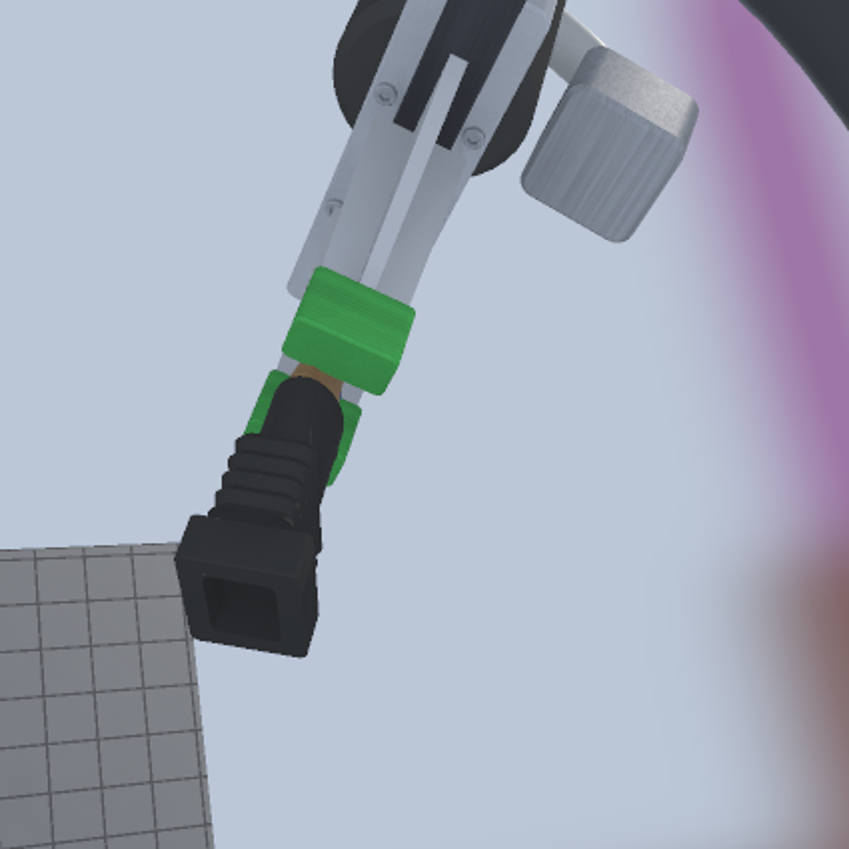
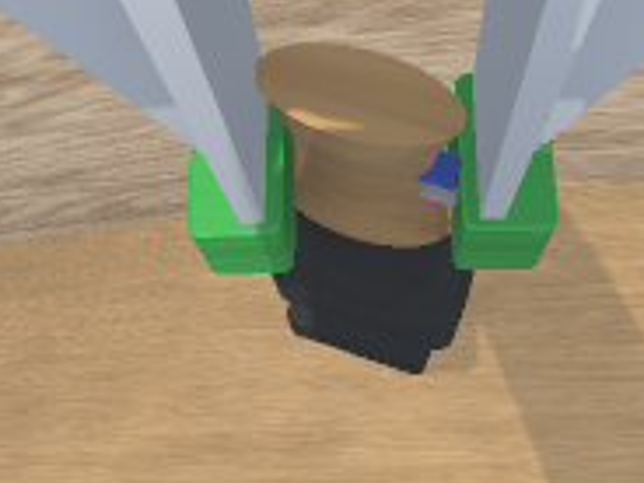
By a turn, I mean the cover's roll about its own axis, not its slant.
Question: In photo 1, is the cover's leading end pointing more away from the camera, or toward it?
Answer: Toward
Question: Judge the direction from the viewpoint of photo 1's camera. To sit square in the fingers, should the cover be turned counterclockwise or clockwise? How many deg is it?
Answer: 20° clockwise
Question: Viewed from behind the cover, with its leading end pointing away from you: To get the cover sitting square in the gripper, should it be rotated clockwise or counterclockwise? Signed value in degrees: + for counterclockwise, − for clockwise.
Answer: +20
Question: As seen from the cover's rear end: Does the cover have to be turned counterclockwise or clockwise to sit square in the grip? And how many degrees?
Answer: 20° counterclockwise
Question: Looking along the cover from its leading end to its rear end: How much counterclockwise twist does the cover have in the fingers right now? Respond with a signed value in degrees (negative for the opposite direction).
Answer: +20
